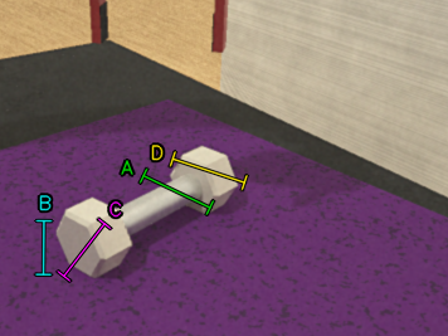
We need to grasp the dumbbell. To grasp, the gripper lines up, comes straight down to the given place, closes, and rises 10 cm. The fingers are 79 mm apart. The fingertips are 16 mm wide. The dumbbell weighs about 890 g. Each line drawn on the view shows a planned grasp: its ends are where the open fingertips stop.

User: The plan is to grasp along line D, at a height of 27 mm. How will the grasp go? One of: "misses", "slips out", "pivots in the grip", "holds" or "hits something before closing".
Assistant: slips out
